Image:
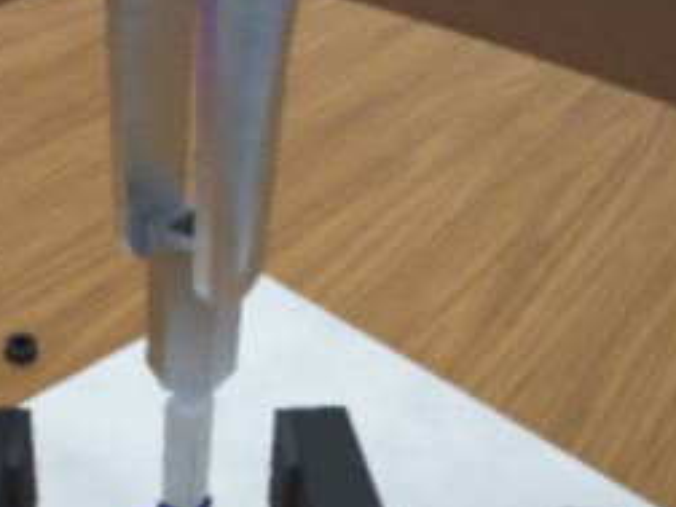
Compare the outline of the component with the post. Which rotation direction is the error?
Clockwise
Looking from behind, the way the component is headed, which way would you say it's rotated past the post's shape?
Clockwise.
